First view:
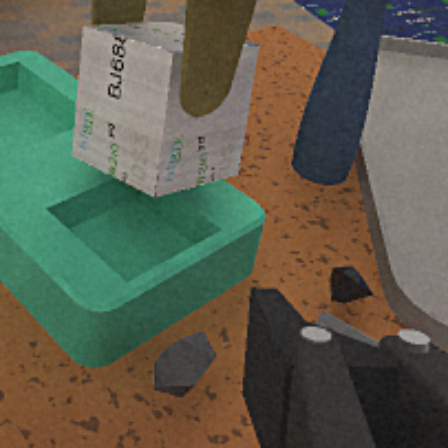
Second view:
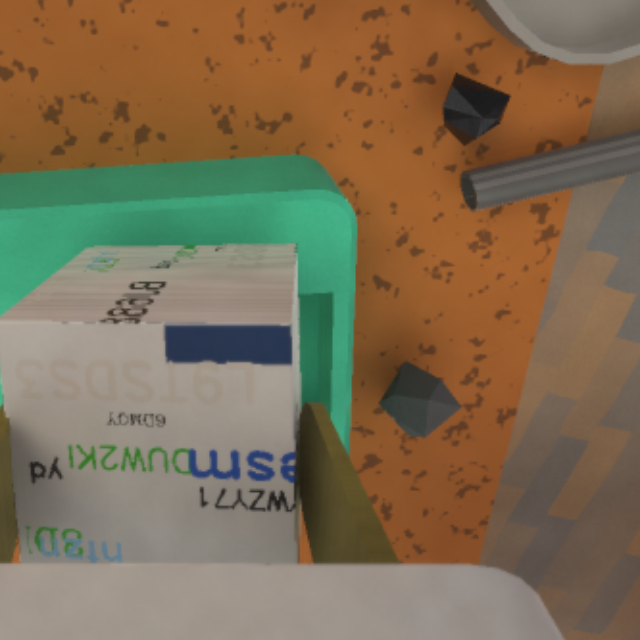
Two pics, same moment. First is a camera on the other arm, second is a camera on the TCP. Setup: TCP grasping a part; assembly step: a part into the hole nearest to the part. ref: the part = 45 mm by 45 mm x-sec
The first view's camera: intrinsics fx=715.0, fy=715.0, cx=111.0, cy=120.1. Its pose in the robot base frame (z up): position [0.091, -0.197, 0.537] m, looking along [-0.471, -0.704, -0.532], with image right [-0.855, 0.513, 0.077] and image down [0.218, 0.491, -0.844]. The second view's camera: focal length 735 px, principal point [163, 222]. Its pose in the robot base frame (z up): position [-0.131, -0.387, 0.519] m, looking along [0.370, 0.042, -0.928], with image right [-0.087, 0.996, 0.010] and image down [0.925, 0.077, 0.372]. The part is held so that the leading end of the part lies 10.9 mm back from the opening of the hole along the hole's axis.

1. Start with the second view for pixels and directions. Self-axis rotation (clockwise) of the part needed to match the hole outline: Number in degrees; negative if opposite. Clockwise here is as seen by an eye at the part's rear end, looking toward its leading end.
+1
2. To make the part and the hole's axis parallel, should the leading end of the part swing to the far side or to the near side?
Near side
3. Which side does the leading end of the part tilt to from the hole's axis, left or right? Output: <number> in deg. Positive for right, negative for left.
+10
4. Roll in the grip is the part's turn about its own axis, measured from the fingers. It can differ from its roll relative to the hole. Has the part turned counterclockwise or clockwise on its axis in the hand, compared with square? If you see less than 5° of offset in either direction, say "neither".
neither
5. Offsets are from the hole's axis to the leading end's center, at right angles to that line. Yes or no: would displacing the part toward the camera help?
No
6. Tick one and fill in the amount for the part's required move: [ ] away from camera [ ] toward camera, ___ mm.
Away from camera, 18.7 mm
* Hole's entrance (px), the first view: [133, 219]
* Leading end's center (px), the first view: [154, 165]
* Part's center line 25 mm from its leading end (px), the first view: [162, 102]
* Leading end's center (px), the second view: [195, 344]
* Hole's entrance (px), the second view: [236, 382]
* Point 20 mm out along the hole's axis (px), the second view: [246, 435]
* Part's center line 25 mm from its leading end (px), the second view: [175, 392]
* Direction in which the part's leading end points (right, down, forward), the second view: [0.19, -0.20, 0.96]
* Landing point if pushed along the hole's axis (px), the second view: [192, 320]
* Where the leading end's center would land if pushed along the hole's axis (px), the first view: [151, 188]
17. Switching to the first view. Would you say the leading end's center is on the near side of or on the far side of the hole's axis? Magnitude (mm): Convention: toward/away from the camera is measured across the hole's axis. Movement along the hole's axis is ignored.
19.7 mm to the far side
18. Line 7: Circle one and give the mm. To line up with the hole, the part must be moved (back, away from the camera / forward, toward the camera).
Forward, toward the camera, 19.7 mm
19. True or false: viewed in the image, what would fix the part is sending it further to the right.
False
